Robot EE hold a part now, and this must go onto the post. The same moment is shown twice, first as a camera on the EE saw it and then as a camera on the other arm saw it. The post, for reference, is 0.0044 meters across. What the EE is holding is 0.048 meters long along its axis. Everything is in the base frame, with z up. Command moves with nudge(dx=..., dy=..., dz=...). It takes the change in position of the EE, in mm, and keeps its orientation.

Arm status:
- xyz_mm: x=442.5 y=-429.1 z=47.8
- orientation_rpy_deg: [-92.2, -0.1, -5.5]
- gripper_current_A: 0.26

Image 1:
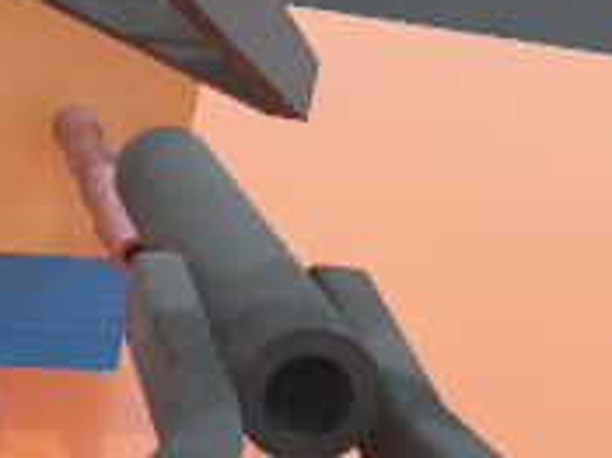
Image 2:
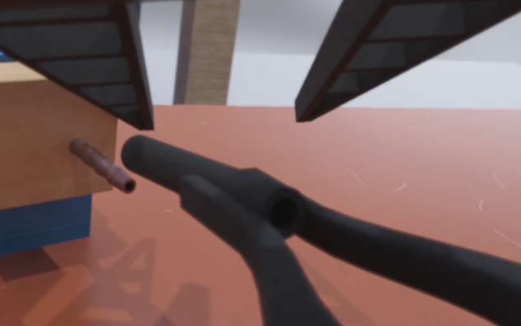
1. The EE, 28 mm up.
nudge(dx=0.0, dy=0.0, dz=28.0)
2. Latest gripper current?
0.26 A
